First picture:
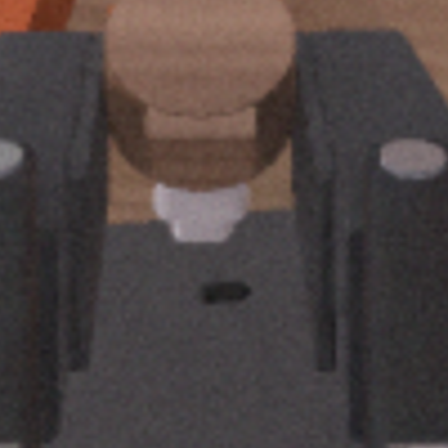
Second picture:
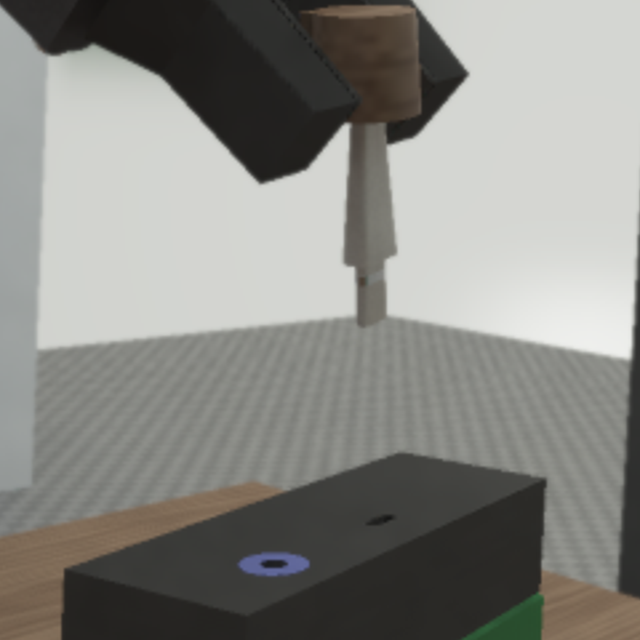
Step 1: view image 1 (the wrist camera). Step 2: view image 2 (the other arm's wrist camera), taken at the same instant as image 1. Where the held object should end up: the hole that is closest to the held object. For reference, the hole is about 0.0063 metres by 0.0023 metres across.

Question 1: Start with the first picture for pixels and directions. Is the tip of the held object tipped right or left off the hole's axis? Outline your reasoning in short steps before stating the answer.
Tip at (201, 231)
30 mm back along its center line: (200, 115)
If it were straight, that would be at (139, 135)
The difference has a component of 60.1 px right
At about 10.65 px/mm, that's 60.1 / 10.65 = 5.6 mm
Its rear end leans asin(5.6 / 30) = 11° that way, so its tip points left
So: Left
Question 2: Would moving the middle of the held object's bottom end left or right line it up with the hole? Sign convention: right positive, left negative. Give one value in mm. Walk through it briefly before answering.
Tip at (201, 231), hole at (225, 292)
Gap along the axis ≈ 30.3 mm
Pushed straight in, it lands at (248, 303)
Its miss has a component of 22.6 px right
Scale that way ≈ 7.91 px/mm
Offset = 22.6 / 7.91 = 2.9 mm
So: -2.9
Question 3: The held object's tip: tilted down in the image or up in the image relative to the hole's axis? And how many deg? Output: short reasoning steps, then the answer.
Tip at (201, 231)
30 mm back along its center line: (200, 115)
If it were straight, that would be at (139, 135)
The difference has a component of 17.5 px up in the image
At about 11.13 px/mm, that's 17.5 / 11.13 = 1.6 mm
Its rear end leans asin(1.6 / 30) = 3° that way, so its tip points down in the image
So: Down, 3°
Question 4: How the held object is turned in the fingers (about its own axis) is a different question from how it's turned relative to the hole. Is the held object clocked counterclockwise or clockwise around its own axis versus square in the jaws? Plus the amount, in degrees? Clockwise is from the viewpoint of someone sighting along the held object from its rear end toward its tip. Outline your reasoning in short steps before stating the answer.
Across its tip, its midline runs from (173, 231) to (229, 231)
Square in the fingers, that would run from (173, 231) to (229, 231)
So it's rolled about 0°
So: 0°
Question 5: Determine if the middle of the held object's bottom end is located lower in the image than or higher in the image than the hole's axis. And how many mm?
Lower, 1.4 mm
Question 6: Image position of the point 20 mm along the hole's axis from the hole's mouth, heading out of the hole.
(194, 246)
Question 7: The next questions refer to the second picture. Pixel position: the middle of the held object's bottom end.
(371, 321)
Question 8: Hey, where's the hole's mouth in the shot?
(380, 519)
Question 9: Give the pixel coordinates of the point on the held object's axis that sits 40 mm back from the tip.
(366, 54)
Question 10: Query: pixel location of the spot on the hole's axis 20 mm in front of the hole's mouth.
(387, 388)
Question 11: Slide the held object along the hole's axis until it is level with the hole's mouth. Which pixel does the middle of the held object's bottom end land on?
(361, 522)
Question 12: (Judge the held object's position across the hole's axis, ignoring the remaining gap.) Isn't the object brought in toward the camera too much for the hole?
Yes
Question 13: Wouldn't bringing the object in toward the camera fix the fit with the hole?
No
